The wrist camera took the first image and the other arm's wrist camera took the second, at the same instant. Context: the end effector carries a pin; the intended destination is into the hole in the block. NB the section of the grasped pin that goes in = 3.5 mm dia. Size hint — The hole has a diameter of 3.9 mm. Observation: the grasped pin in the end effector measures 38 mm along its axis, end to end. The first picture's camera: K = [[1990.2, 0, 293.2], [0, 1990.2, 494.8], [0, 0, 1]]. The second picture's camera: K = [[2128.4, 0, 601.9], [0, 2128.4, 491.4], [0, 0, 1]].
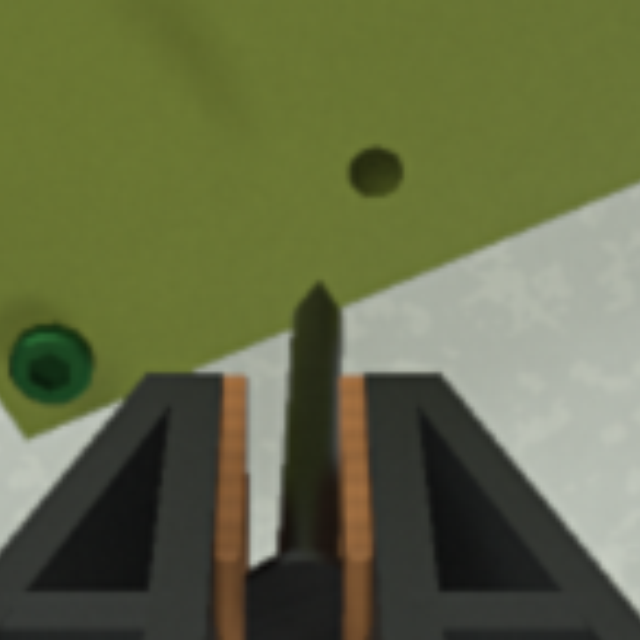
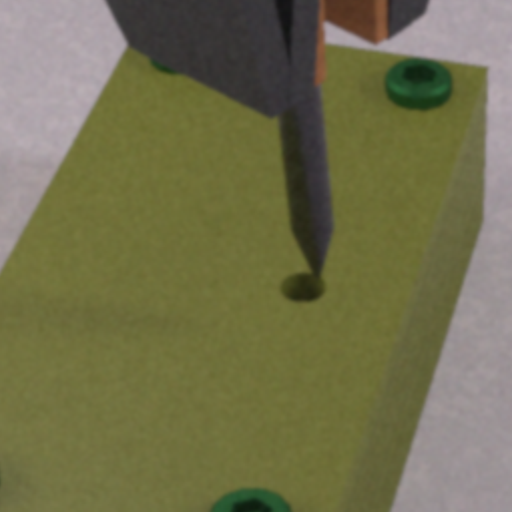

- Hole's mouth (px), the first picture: x=375, y=172
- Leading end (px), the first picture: x=319, y=283
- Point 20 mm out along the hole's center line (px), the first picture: x=386, y=320
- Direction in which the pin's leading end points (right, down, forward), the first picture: [0.03, -0.55, 0.83]
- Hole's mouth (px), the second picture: x=303, y=287
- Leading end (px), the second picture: x=317, y=277
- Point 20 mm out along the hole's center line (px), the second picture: x=293, y=87
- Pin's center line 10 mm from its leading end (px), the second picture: x=307, y=176
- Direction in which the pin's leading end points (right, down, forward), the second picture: [-0.01, 0.69, 0.72]
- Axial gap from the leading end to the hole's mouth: 6.4 mm
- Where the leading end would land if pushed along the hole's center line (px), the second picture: x=320, y=338
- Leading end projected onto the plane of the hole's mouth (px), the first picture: x=318, y=238
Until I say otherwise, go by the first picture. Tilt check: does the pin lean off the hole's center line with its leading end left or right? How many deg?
1.7° right
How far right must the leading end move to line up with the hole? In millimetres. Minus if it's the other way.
+4.2
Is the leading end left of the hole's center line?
Yes
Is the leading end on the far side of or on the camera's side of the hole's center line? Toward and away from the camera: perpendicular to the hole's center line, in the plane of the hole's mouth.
Far side
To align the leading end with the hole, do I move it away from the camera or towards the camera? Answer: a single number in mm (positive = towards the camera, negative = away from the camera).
+4.9
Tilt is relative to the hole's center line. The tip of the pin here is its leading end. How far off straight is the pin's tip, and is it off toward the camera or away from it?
2.2°, away from the camera
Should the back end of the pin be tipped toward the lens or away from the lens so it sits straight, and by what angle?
Away from the lens, 2.2°
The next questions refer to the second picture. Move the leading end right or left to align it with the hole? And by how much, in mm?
1.2 mm left
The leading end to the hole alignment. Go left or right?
Left
